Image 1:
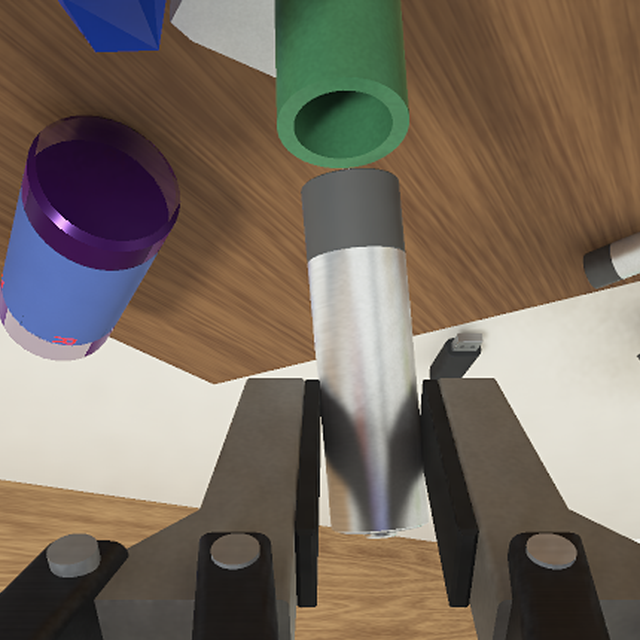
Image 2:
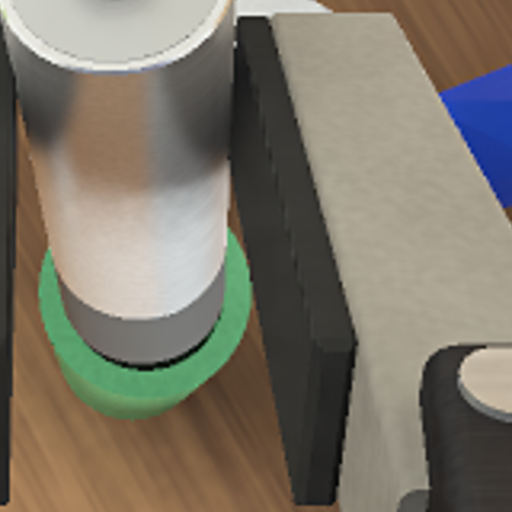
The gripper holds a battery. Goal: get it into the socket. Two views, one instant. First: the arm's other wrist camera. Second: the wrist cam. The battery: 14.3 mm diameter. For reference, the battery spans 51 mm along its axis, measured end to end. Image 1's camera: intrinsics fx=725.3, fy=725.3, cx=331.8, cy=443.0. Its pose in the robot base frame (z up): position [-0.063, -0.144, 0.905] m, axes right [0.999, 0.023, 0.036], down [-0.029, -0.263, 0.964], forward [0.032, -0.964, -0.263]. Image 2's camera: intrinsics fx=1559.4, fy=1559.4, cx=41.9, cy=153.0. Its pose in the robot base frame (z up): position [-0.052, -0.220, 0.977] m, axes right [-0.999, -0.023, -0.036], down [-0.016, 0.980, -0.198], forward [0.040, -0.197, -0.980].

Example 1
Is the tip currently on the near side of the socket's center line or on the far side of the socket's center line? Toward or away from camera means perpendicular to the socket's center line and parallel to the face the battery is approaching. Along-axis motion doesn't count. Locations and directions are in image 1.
Near side
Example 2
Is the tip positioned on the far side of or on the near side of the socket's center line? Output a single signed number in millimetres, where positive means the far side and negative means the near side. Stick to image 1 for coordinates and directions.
-0.8
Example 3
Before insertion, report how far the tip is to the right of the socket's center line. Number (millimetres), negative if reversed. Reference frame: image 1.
0.5
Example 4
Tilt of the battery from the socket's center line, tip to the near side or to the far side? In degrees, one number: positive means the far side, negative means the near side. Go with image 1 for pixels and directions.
-16
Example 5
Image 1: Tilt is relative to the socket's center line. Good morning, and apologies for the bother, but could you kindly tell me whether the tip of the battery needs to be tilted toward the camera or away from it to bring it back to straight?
Away
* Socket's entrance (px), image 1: [343, 126]
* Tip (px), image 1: [349, 184]
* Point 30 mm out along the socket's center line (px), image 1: [351, 309]
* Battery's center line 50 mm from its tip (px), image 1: [380, 527]
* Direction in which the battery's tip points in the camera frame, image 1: [-0.09, -1.00, -0.01]
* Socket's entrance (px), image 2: [144, 291]
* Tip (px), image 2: [142, 286]
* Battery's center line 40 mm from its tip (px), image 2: [122, 53]
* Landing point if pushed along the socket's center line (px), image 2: [139, 299]
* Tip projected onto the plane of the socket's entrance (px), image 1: [346, 122]
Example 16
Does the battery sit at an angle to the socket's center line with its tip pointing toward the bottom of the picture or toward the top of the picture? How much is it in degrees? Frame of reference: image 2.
Down, 16 degrees
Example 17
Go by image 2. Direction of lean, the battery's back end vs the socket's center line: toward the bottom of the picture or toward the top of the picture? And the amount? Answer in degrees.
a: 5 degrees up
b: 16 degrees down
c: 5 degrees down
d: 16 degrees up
d
